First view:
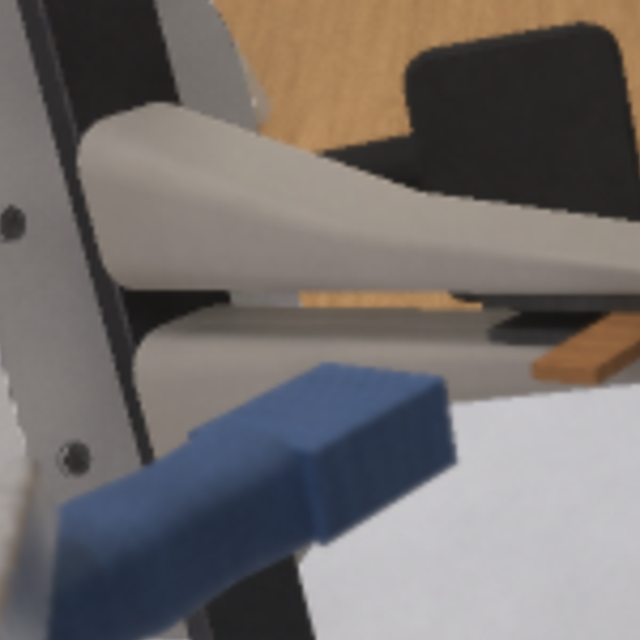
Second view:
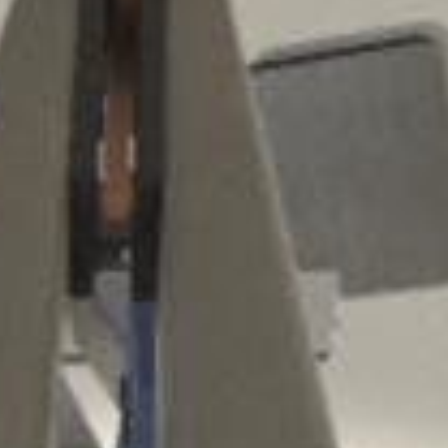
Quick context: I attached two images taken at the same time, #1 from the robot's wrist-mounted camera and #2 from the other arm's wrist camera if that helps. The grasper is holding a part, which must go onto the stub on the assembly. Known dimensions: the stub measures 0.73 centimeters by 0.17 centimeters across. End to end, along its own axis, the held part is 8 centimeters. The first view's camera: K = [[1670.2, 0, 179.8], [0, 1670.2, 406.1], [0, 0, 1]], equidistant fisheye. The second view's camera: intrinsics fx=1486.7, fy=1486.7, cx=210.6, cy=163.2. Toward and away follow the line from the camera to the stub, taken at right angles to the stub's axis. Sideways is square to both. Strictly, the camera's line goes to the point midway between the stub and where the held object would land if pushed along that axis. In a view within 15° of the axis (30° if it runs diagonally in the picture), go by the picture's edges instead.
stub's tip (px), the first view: (563, 374)
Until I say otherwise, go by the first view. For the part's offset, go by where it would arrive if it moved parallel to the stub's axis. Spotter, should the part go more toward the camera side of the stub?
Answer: No
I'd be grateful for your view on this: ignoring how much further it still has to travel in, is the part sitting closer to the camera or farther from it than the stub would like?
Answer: closer
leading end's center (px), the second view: (173, 328)
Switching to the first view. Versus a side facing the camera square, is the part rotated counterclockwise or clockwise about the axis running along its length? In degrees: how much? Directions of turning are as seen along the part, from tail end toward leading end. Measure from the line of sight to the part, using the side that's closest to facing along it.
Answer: clockwise, 28°
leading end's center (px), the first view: (390, 411)
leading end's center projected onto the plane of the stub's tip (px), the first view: (566, 310)
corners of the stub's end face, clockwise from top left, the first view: (530, 362), (594, 368), (596, 386), (532, 380)
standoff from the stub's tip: 25.7 mm
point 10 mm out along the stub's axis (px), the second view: (112, 250)
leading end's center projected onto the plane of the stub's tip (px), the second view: (191, 166)
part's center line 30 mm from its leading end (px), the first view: (116, 565)
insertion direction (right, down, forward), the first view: [0.71, -0.36, 0.61]
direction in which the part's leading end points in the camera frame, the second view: [0.08, -0.61, -0.79]
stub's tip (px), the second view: (115, 181)
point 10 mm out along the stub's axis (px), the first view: (500, 413)
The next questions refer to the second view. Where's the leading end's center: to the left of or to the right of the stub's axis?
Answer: right
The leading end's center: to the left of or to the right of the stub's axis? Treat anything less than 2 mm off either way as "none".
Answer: right
